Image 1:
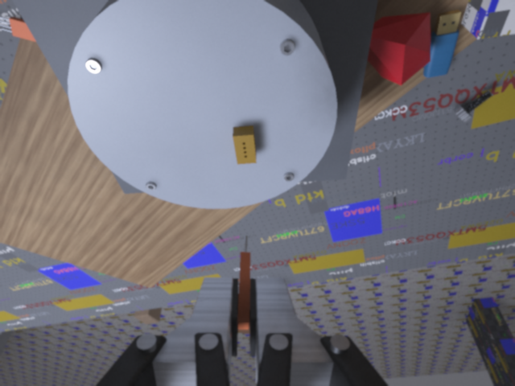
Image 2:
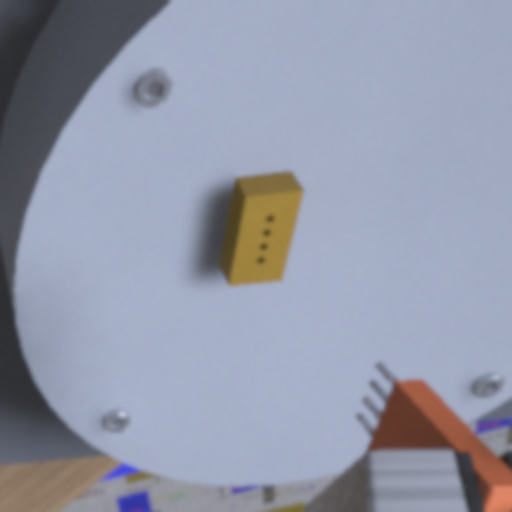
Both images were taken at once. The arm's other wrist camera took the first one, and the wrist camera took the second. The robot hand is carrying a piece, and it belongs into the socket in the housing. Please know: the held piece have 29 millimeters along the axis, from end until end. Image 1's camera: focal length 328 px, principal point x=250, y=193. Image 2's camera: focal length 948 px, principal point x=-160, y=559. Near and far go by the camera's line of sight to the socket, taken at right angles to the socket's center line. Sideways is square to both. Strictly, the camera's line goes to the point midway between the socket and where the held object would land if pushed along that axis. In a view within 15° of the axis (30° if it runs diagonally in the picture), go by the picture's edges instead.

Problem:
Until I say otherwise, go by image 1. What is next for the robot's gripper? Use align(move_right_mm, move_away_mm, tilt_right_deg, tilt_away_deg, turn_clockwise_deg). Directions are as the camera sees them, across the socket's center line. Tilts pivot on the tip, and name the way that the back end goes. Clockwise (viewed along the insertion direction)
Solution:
align(-0.8, -4.2, 1, -8, -6)
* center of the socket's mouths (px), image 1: x=245, y=150
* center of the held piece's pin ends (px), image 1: x=246, y=240
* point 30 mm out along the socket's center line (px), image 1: x=244, y=201
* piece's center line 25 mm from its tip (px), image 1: x=243, y=311
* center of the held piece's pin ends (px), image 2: x=369, y=390
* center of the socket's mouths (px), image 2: x=264, y=240
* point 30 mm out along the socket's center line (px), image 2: x=325, y=348
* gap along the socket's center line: 45.1 mm
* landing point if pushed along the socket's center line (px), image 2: x=268, y=217
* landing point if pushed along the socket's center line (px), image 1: x=246, y=157
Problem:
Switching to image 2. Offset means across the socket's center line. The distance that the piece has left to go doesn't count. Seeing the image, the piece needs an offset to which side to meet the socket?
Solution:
The left
